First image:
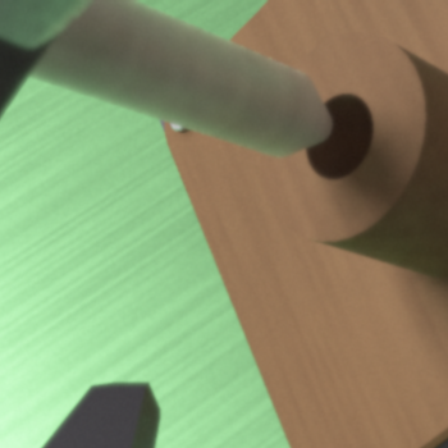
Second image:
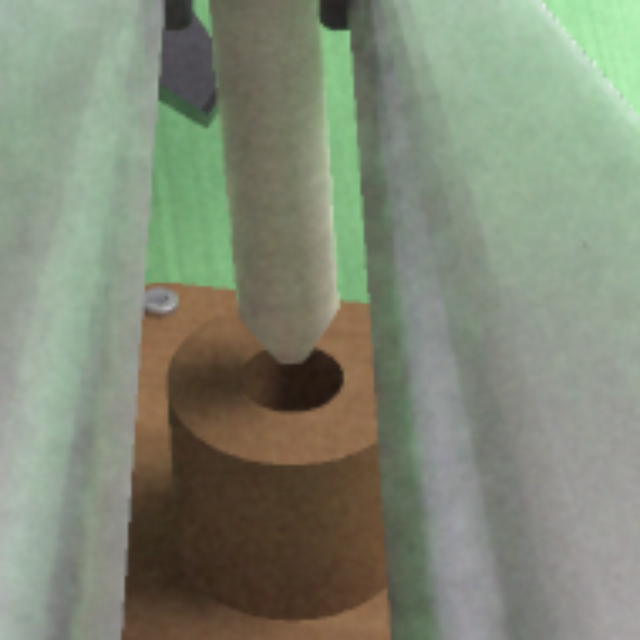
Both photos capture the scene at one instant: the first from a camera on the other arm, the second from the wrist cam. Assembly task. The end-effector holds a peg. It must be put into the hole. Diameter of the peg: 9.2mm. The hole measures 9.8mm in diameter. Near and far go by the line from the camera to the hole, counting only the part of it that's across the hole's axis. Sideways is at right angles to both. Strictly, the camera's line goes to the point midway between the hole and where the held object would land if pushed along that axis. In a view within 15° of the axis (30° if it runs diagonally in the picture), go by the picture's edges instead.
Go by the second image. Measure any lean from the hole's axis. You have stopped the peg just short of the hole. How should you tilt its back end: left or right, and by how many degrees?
Right, 2.9°
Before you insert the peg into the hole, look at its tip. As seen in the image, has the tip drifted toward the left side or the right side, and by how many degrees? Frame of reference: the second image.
The right side, 2.9 degrees
